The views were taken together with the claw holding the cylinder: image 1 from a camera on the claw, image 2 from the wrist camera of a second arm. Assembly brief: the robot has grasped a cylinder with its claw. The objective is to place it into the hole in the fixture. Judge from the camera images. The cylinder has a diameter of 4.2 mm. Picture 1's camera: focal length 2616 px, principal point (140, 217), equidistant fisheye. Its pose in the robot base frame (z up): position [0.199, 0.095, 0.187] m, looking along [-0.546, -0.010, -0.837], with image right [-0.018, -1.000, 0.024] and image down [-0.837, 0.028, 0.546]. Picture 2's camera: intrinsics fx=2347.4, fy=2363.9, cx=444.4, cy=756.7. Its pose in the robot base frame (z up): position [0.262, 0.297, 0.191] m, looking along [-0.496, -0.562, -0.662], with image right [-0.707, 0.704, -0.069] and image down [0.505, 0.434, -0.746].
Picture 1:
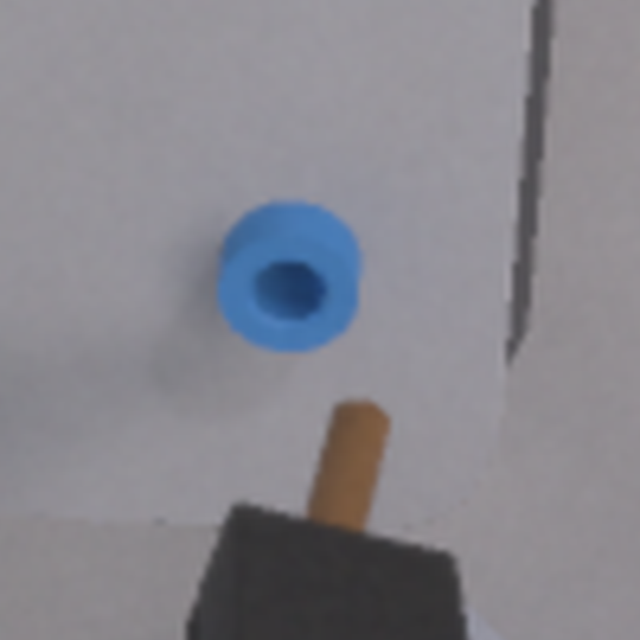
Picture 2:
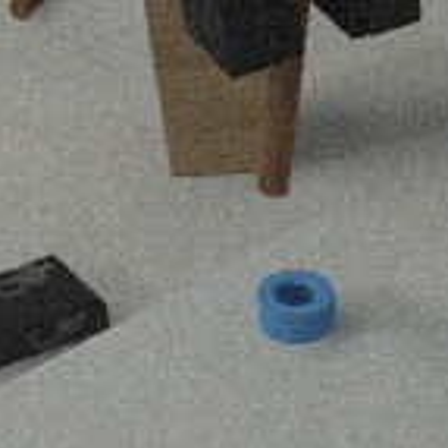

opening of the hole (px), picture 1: (288, 295)
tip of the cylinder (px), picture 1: (360, 422)
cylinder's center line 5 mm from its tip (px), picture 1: (348, 470)
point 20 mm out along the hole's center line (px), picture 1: (272, 468)
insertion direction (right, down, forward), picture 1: [0.10, -0.54, 0.83]
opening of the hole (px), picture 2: (295, 291)
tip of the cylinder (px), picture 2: (273, 187)
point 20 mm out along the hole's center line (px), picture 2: (290, 158)
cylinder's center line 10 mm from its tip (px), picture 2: (280, 122)
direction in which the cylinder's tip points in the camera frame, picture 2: [-0.14, 0.64, 0.76]
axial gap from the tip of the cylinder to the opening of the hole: 1.2 cm
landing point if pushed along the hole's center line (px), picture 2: (276, 268)
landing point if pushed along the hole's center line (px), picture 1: (365, 317)

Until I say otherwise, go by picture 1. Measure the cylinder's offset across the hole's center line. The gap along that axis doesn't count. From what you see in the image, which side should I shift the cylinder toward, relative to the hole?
The left

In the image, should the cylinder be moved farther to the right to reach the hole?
No

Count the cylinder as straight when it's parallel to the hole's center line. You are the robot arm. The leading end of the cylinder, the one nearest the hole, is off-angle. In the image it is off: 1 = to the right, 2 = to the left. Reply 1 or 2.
1

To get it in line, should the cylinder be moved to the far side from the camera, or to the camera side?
To the camera side, 1 mm.
